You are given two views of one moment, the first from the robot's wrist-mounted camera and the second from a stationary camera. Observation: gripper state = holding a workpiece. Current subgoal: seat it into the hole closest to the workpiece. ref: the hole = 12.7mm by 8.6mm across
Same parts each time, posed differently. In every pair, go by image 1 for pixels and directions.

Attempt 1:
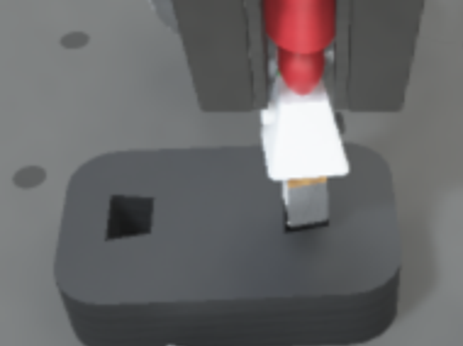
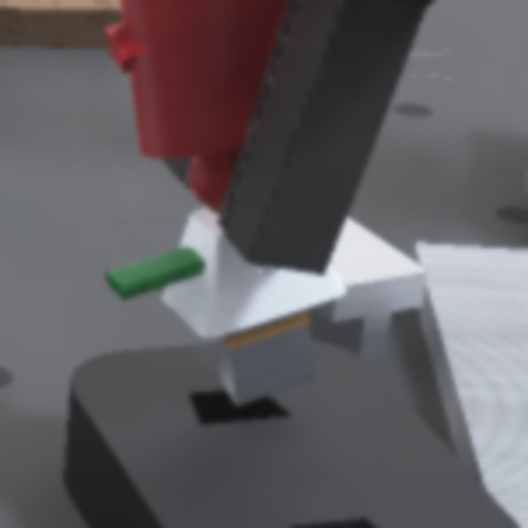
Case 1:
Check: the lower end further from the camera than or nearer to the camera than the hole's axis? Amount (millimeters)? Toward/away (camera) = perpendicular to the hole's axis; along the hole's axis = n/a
nearer, 3 mm
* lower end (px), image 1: (305, 210)
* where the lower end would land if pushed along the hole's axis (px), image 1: (306, 221)
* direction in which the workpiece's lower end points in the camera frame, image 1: [0.02, 0.75, 0.66]
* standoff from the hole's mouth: 3 mm

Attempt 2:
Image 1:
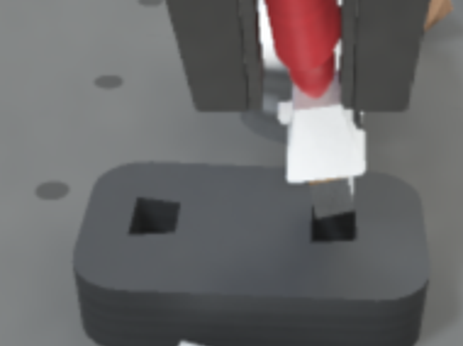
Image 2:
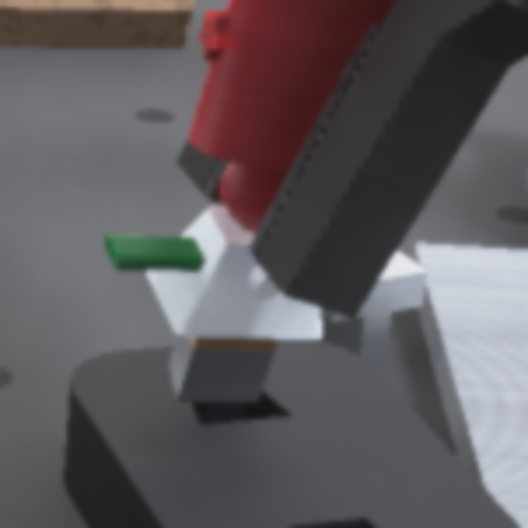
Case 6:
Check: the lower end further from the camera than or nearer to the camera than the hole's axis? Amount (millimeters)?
further, 4 mm
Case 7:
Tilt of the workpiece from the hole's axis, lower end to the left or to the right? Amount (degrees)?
right, 10.9°
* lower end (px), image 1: (335, 198)
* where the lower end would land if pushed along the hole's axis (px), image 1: (334, 212)
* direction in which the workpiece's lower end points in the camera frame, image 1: [0.14, 0.64, 0.75]
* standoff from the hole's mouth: 3 mm

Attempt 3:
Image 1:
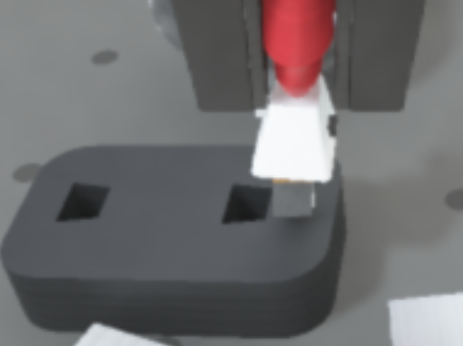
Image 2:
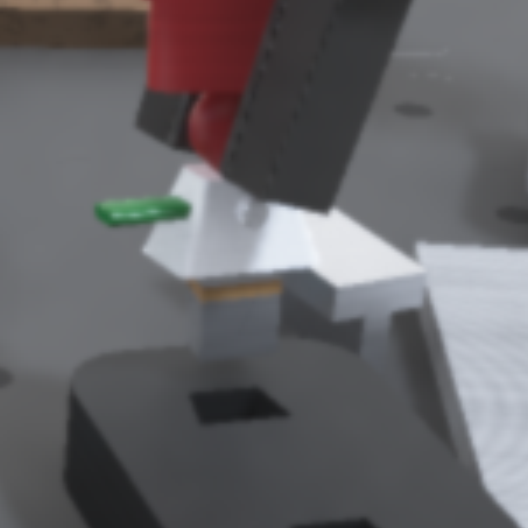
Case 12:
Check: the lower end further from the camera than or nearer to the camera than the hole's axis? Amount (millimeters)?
nearer, 5 mm
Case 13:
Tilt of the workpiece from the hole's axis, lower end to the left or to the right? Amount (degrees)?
left, 7.4°
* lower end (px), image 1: (294, 200)
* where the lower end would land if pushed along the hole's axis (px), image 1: (296, 212)
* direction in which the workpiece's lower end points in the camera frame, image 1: [-0.04, 0.66, 0.75]
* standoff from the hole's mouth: 3 mm

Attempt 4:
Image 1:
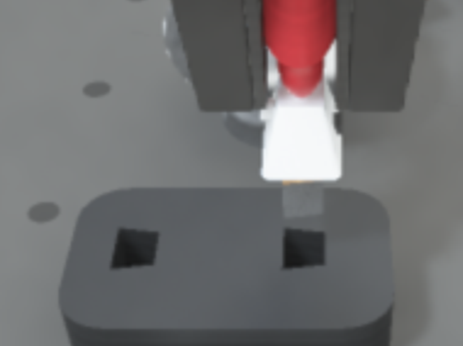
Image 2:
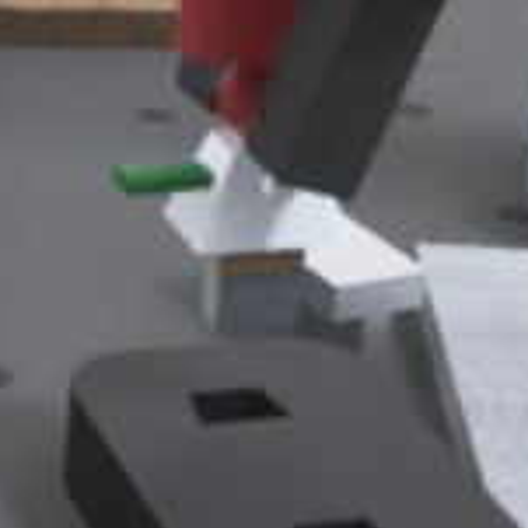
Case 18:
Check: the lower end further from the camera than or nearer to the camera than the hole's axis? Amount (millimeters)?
0 mm
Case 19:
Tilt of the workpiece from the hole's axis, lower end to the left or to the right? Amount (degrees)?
0.0°
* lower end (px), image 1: (303, 200)
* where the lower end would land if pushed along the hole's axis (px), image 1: (304, 248)
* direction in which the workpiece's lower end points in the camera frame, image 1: [0.00, 0.66, 0.75]
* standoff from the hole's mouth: 12 mm
